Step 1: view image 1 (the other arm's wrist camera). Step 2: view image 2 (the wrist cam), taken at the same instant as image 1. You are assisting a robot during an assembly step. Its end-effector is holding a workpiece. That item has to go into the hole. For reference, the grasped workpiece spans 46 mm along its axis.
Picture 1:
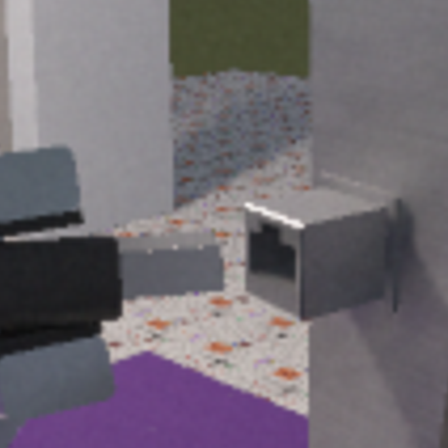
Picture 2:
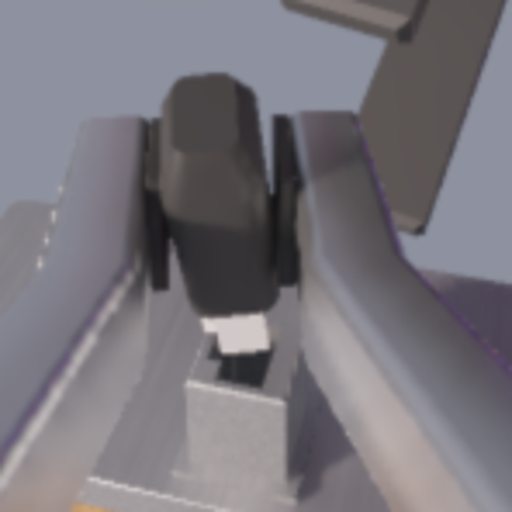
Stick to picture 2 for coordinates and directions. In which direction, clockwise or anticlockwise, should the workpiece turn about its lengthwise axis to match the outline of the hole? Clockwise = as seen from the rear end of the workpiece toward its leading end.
Clockwise

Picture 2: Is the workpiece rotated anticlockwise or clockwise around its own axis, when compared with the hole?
Anticlockwise

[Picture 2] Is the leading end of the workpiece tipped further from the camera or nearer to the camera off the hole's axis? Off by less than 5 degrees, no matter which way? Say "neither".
Further

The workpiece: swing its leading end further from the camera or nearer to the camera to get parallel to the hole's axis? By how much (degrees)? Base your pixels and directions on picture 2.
Nearer, 18 degrees

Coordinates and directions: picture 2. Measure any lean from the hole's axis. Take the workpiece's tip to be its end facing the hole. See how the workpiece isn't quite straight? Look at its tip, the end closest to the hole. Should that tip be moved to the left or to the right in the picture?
Left

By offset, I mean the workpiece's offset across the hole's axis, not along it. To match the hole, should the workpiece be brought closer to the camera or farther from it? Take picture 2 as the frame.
Farther

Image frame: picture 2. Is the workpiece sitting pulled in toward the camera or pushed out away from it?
Pulled in toward the camera, 1.4 mm.

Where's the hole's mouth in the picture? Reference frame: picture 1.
(271, 260)

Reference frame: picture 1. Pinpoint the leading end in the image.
(215, 267)

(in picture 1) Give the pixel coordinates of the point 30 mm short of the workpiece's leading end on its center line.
(9, 283)

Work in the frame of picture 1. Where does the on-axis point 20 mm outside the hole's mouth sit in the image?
(154, 286)

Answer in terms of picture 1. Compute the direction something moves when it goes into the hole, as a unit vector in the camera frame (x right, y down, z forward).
[0.86, -0.10, 0.51]

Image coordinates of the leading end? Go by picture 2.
(243, 313)

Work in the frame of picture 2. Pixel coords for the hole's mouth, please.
(249, 352)

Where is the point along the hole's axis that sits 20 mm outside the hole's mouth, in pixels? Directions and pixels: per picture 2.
(247, 245)

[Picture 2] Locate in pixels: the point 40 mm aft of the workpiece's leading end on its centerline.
(210, 143)

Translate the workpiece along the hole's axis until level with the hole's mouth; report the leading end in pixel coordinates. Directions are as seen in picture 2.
(244, 360)

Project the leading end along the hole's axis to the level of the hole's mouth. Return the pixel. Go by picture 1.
(265, 256)
